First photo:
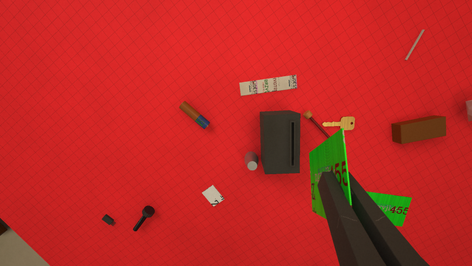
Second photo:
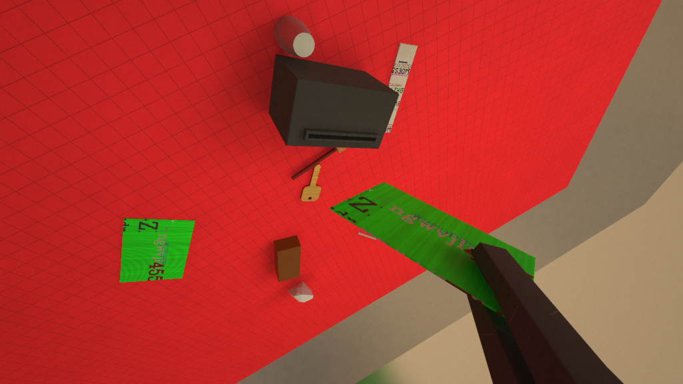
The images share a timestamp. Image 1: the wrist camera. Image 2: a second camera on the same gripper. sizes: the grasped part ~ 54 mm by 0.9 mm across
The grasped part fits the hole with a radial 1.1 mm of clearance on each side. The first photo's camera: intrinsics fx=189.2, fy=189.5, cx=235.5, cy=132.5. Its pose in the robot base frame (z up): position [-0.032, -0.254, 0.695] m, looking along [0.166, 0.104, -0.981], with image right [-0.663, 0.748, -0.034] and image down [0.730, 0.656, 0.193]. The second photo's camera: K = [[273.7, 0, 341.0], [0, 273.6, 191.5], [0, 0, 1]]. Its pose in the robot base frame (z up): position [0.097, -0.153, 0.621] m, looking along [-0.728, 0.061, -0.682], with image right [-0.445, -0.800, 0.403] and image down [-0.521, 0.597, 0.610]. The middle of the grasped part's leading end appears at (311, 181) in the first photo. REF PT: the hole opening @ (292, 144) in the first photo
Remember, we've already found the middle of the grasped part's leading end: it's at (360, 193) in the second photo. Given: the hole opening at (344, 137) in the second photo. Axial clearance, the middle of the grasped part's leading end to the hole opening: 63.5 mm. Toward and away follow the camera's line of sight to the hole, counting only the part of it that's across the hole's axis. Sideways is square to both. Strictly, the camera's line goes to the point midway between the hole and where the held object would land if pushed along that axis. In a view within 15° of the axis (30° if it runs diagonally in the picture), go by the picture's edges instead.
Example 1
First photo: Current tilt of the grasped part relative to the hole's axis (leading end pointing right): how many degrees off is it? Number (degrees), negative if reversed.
7
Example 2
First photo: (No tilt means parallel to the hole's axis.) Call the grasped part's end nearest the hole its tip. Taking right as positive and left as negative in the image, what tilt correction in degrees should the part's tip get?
-7°
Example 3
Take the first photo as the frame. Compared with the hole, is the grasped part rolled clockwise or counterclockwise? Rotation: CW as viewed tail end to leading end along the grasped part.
Clockwise
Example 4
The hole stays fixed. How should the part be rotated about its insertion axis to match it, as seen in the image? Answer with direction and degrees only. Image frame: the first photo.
counterclockwise 3 degrees
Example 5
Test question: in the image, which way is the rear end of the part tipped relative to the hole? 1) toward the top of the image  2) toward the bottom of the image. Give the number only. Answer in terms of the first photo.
1
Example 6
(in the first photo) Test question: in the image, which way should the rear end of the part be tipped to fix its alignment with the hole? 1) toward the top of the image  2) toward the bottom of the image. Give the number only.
2
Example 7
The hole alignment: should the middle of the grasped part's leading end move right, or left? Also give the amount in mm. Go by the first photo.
2.1 mm left
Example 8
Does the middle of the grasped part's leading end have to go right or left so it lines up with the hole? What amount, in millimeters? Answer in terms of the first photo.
2.1 mm left
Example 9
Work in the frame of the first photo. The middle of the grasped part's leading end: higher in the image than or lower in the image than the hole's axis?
Lower
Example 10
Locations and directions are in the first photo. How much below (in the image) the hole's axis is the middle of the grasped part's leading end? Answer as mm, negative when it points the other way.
19.6
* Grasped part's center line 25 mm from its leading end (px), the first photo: (317, 180)
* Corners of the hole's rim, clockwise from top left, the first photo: (291, 122), (294, 122), (293, 165), (291, 165)
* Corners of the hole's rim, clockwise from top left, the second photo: (308, 133), (376, 137), (375, 141), (308, 138)
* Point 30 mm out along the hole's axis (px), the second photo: (363, 159)
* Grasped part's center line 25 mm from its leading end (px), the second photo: (400, 215)
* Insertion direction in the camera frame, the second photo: [-0.40, -0.61, 0.68]
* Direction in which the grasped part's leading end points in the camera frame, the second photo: [-0.78, -0.44, 0.45]
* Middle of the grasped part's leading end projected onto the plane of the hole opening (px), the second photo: (319, 137)
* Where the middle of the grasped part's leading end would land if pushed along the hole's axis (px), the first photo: (293, 159)
